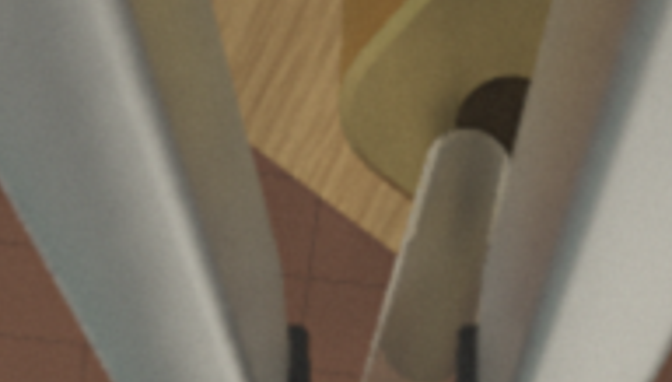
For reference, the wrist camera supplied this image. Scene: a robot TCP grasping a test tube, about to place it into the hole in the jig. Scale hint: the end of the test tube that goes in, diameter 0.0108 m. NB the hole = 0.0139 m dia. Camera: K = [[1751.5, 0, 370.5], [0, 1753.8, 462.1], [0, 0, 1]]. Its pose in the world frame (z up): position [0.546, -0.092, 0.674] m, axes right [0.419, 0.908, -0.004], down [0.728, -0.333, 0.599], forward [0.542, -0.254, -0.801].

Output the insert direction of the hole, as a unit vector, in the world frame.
[0.00, 0.00, -1.00]

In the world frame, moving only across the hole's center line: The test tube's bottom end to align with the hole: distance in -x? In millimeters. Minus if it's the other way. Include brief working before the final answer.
Move right ≈ 5.6 mm, along [0.29, 0.96, 0.00]
Move away from the camera ≈ -2.0 mm, along [0.96, -0.29, 0.00]
x: 5.6 × 0.29 + -2.0 × 0.96 = -0.3 mm
Answer: 0.3

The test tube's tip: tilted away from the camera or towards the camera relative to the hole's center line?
away

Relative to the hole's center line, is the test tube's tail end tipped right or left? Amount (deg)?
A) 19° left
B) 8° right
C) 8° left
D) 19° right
C

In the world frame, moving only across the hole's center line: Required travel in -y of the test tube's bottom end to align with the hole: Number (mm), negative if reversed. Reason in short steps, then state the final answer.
Move right ≈ 5.6 mm, along [0.29, 0.96, 0.00]
Move away from the camera ≈ -2.0 mm, along [0.96, -0.29, 0.00]
y: 5.6 × 0.96 + -2.0 × -0.29 = 6.0 mm
Answer: -6.0

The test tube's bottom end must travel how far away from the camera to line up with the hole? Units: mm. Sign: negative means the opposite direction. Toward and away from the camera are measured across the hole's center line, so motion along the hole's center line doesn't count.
-2.0

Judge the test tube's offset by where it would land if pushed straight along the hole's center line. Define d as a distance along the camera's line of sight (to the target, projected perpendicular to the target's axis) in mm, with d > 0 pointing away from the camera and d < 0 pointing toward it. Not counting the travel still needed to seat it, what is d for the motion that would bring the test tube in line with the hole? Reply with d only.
-2.0
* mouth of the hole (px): [508, 125]
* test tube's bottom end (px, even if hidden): [468, 165]
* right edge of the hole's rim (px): [562, 118]
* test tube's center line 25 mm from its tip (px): [446, 256]
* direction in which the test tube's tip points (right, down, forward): [0.15, -0.56, 0.81]
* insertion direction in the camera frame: [0.00, -0.60, 0.80]
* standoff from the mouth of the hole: 5.7 mm
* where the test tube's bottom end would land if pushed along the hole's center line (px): [466, 145]
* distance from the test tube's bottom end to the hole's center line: 6.0 mm
